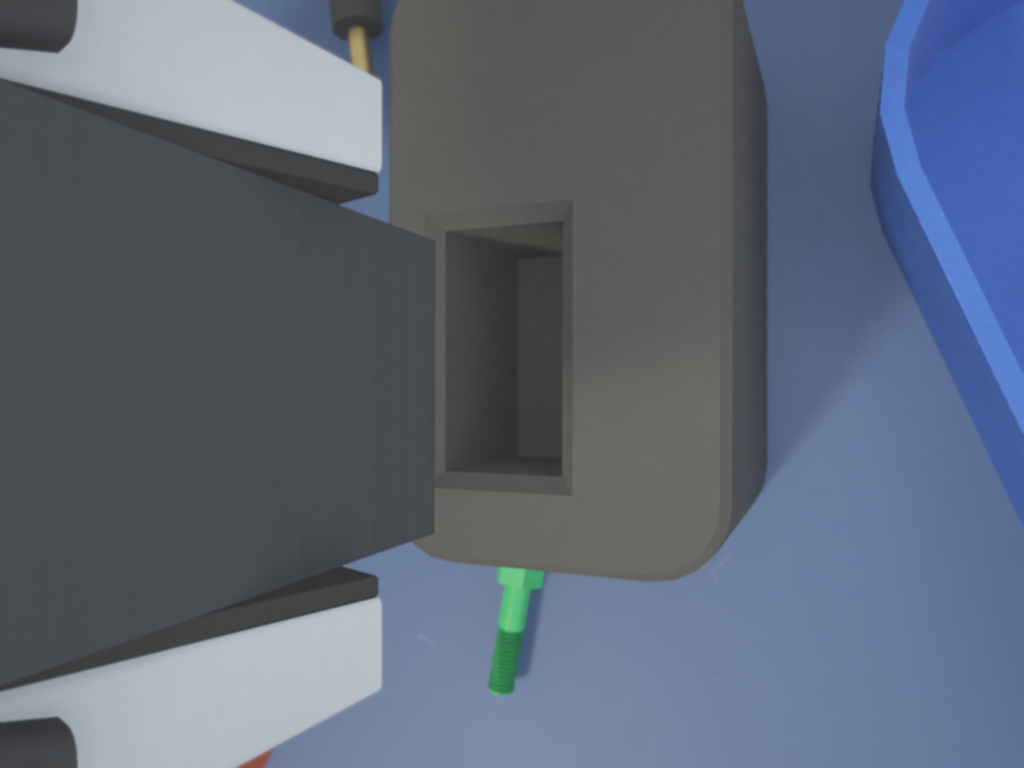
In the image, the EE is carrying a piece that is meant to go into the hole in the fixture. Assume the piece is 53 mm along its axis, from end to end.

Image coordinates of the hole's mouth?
(495,349)

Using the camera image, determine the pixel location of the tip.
(382,386)

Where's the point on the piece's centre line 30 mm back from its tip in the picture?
(121,384)

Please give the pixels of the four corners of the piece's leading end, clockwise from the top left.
(336,257), (432,249), (431,524), (335,516)

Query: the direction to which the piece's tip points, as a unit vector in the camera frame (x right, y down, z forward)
[0.39, 0.01, 0.92]

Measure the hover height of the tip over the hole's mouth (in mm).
23 mm

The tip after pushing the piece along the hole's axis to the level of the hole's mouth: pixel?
(480,387)

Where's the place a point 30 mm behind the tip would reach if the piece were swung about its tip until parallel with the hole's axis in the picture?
(121,386)

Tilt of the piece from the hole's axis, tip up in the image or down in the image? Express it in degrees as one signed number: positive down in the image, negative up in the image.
0.2

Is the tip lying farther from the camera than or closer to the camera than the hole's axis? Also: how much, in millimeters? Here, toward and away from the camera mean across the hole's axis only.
Farther, 2 mm

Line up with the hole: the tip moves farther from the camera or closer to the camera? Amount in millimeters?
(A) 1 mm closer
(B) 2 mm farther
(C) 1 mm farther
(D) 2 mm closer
D

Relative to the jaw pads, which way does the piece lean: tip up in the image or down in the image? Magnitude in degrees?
Down, 0.4°
